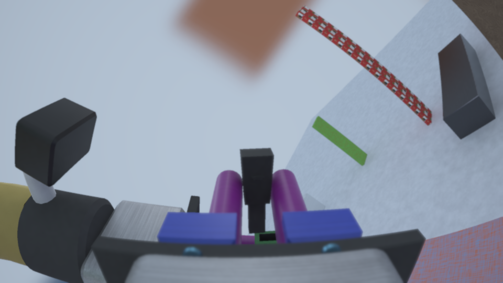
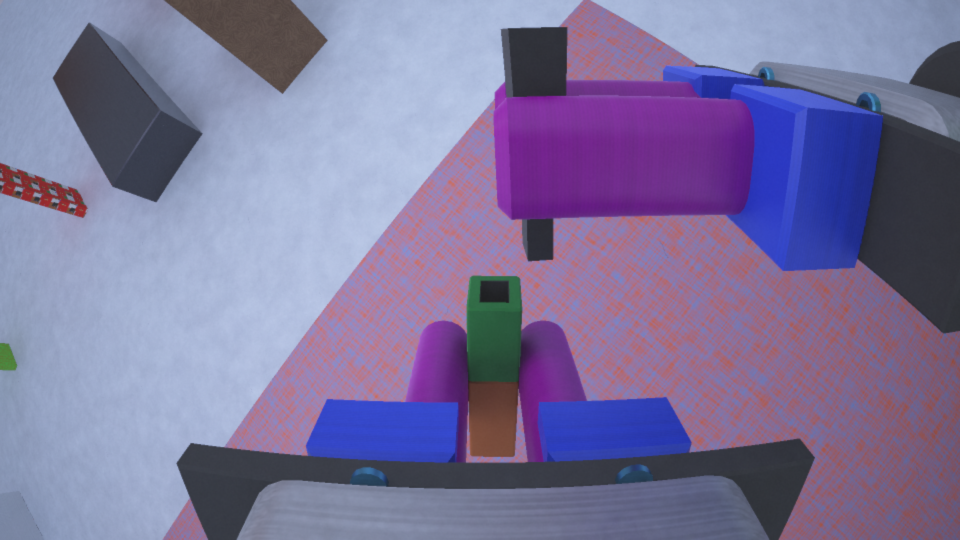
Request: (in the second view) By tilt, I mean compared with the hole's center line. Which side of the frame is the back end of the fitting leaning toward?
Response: Left
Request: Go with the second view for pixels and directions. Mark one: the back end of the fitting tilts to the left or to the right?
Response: left
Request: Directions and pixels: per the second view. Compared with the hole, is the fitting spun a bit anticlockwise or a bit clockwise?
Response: anticlockwise
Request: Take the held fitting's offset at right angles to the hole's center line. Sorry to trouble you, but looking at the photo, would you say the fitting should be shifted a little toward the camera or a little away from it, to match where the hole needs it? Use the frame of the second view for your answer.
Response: away
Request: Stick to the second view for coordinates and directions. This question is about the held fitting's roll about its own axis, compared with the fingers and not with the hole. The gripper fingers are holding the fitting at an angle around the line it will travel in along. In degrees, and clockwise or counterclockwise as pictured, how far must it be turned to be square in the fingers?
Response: 4.5 degrees, clockwise
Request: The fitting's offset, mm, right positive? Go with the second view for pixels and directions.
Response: 8 mm
